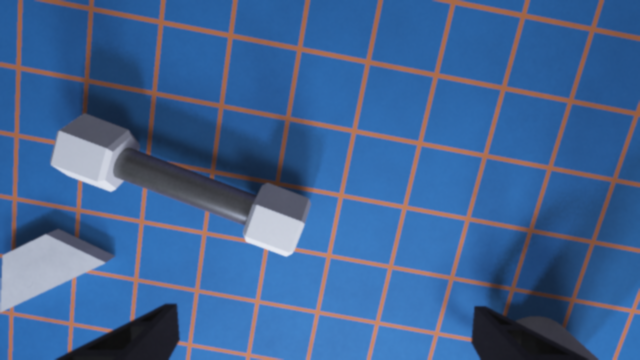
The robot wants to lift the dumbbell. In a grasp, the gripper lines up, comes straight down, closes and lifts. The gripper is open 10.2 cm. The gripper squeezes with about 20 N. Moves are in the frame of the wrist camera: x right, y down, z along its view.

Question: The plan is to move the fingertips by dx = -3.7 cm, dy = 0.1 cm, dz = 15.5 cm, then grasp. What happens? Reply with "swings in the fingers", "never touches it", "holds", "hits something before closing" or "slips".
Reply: slips

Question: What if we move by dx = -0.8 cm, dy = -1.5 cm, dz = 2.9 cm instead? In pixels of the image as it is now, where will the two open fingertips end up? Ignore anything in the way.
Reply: (187, 260) and (425, 262)

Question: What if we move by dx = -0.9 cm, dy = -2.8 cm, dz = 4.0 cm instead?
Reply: (192, 226) and (414, 227)

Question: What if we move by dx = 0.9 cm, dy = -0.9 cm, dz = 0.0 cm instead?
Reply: (203, 297) and (497, 299)
